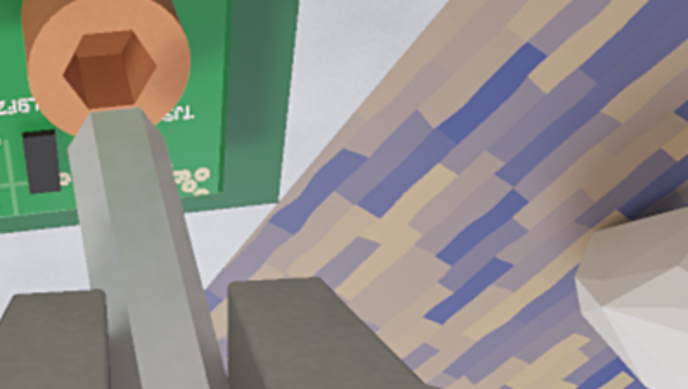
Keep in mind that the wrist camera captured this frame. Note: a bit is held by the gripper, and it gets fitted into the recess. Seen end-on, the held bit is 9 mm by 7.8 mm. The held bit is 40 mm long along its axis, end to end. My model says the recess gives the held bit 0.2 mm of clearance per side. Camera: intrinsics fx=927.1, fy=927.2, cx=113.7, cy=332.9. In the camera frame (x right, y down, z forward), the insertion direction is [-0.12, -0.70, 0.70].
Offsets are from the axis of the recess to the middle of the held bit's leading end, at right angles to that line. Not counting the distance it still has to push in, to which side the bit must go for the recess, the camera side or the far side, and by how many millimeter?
To the camera side, 1.2 mm.

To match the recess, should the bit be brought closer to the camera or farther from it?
Closer

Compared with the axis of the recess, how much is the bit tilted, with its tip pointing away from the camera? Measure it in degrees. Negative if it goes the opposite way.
-6.3

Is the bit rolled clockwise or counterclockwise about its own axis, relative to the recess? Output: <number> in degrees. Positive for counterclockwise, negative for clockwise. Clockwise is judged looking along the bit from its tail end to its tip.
0.0

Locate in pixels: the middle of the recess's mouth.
[109, 70]

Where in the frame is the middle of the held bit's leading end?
[115, 139]

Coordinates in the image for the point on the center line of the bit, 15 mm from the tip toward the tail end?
[140, 256]

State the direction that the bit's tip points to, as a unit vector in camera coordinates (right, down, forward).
[-0.13, -0.77, 0.62]

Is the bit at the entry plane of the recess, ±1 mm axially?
No

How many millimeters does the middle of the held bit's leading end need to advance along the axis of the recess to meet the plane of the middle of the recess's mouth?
10.3 mm

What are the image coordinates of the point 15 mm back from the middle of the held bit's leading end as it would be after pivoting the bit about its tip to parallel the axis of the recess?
[138, 242]

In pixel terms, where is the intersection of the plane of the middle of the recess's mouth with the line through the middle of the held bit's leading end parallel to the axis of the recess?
[102, 83]
